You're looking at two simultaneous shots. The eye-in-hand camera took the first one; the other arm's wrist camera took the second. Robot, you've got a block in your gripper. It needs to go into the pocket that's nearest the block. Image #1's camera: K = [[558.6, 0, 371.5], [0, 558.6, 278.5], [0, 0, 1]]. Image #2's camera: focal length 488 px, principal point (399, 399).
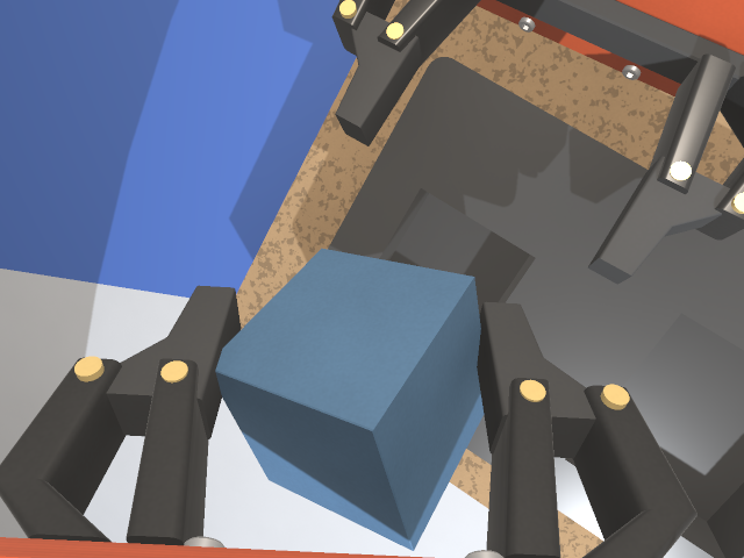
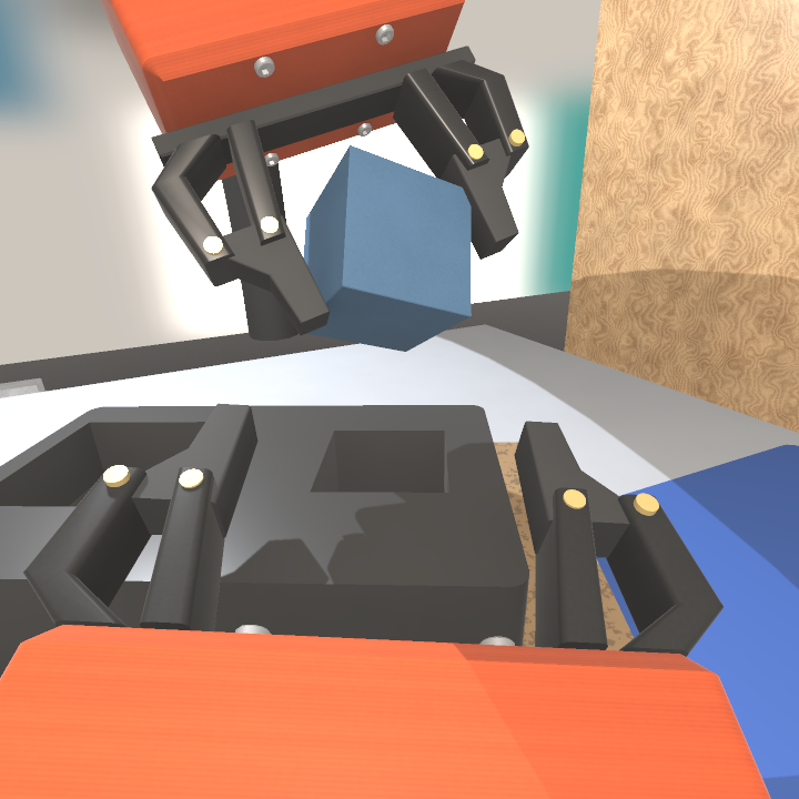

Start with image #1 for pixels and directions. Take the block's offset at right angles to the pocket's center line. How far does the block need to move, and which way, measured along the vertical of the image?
4.1 mm toward the top

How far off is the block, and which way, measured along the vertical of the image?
4.1 mm toward the bottom

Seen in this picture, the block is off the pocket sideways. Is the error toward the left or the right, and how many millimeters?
Toward the left, 2.1 mm

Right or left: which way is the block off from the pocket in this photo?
It's off to the left.

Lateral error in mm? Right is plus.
-2.1 mm

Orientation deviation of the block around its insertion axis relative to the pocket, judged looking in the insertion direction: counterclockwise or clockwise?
counterclockwise

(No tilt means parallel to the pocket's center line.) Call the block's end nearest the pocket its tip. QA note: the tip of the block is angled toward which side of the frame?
Right

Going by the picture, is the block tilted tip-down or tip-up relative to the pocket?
tip-up

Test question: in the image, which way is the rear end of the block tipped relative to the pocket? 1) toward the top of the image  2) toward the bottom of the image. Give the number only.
2

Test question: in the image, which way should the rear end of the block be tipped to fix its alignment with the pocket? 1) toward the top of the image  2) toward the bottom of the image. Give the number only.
1
